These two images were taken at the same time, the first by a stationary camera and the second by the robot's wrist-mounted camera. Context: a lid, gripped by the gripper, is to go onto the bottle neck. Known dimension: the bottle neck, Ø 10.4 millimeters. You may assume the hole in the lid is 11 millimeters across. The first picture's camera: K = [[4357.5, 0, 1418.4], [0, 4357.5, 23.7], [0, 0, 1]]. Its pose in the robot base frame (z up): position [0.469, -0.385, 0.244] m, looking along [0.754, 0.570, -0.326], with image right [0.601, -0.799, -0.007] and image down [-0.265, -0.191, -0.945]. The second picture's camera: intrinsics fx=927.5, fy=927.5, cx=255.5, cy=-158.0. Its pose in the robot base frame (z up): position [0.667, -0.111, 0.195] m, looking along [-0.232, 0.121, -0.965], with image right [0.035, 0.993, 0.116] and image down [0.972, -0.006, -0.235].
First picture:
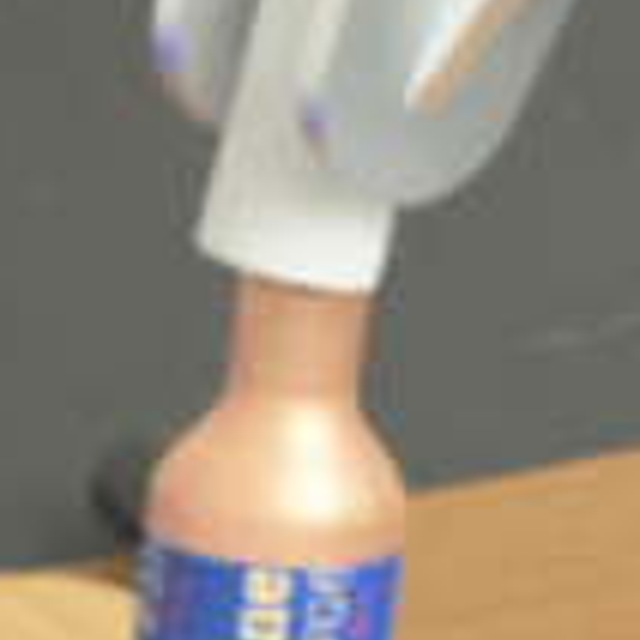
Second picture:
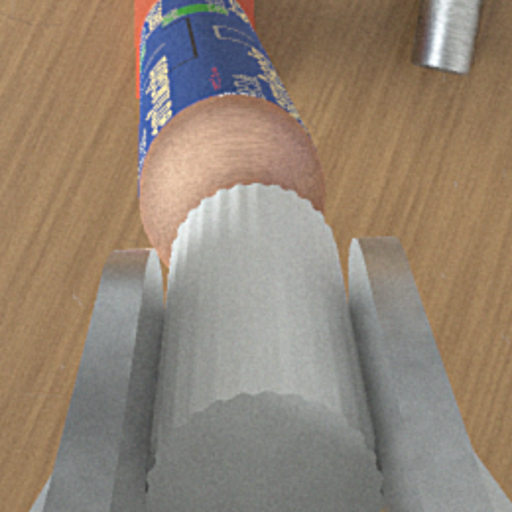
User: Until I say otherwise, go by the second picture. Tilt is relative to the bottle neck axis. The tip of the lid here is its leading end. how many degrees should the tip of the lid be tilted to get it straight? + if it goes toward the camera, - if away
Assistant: -5°

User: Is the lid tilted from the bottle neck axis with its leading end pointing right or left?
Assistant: right

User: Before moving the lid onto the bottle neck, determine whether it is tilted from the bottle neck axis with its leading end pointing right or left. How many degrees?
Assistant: right, 7 degrees

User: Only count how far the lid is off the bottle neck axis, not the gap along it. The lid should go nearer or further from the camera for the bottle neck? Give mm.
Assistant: Further, 2.4 mm.

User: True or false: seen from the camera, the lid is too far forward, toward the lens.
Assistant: True

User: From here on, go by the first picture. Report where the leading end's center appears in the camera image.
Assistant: (286, 260)

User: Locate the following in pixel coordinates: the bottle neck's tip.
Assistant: (305, 276)

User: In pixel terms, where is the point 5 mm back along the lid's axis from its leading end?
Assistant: (301, 204)

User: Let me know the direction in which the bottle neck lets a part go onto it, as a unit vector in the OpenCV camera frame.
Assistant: [-0.15, 0.98, 0.12]

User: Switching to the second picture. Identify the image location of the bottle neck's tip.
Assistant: (254, 279)

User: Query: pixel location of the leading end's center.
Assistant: (254, 261)

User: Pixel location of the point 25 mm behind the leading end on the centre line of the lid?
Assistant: (263, 488)

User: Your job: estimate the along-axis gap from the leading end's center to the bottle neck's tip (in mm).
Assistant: 1.6 mm

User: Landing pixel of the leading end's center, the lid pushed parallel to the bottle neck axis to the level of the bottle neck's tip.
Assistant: (252, 253)

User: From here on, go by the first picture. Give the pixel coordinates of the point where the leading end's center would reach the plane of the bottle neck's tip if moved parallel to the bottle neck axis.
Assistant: (284, 278)
